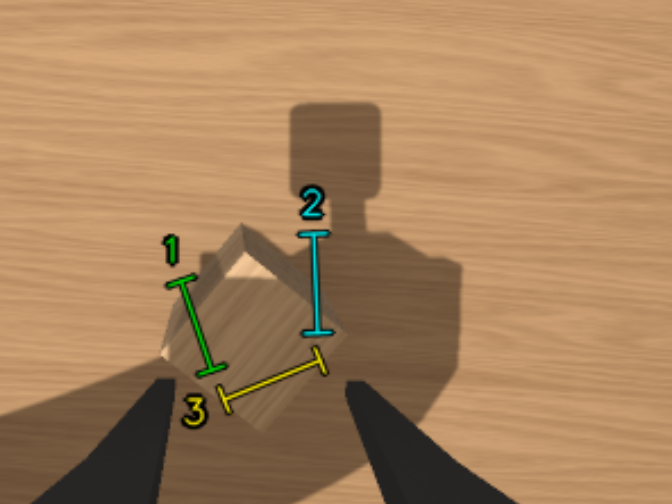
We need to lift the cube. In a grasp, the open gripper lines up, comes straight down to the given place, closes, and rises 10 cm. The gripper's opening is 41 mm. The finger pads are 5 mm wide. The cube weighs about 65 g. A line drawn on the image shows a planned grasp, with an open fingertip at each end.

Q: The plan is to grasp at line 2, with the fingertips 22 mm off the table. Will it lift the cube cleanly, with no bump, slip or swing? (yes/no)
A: no
